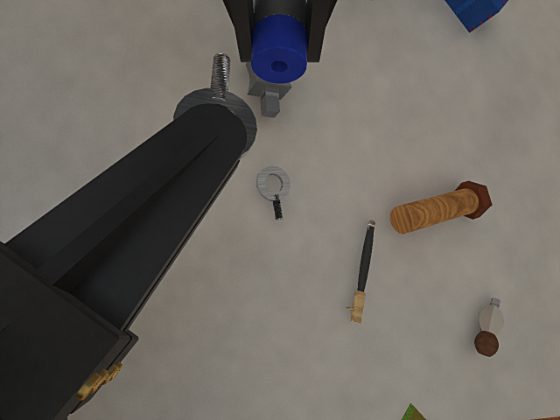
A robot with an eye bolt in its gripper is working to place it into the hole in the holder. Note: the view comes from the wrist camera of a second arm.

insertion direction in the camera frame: [0.02, -0.96, 0.28]
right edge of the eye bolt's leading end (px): (230, 59)
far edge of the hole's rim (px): (278, 72)
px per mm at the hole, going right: 3.3
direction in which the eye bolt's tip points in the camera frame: [0.02, -0.94, 0.34]
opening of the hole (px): (279, 67)
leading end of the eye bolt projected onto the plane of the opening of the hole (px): (222, 49)
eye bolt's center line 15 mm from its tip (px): (218, 103)
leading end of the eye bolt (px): (222, 59)
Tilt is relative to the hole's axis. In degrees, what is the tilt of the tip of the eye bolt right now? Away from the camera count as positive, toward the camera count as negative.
+3.5°
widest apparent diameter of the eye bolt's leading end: 17 px
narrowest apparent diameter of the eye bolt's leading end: 12 px
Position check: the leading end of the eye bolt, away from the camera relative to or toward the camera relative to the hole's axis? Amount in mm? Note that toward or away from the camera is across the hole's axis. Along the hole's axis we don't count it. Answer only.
toward, 5 mm
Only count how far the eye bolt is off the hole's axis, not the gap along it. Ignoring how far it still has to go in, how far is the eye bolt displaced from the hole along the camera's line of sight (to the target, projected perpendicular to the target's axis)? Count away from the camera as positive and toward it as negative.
-5 mm
